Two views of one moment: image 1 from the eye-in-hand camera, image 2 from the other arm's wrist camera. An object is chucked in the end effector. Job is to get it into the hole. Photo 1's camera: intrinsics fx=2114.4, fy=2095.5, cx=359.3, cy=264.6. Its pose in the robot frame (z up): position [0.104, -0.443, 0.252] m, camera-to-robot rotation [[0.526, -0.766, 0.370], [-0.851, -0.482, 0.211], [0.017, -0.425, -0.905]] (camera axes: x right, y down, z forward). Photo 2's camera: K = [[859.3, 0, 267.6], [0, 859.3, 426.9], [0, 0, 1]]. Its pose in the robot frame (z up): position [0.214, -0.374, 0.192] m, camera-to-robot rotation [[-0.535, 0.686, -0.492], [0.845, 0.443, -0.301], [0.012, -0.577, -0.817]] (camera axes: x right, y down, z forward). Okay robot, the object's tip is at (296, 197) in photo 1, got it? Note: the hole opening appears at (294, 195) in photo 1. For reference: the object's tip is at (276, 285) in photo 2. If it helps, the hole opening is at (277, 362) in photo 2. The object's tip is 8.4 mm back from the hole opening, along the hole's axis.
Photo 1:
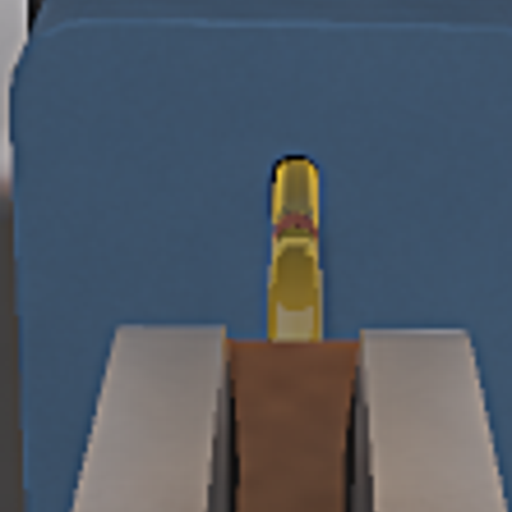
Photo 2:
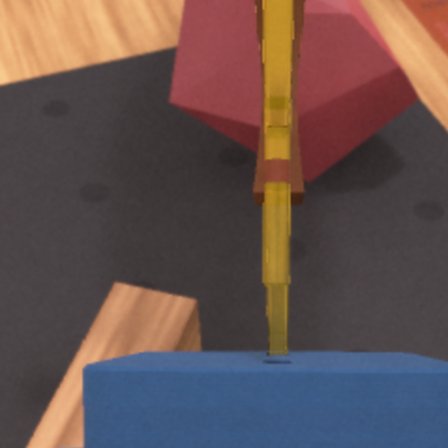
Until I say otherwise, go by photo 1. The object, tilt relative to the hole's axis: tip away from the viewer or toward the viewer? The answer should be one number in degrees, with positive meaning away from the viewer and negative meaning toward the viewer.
0

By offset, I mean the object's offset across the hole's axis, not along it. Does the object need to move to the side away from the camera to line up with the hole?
Yes
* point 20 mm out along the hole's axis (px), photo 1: (292, 308)
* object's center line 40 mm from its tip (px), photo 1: (291, 481)
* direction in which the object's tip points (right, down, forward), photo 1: [-0.02, -0.39, 0.92]
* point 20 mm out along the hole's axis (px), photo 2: (278, 178)
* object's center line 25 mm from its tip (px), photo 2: (278, 41)
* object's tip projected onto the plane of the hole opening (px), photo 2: (276, 363)
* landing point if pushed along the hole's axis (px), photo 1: (297, 155)
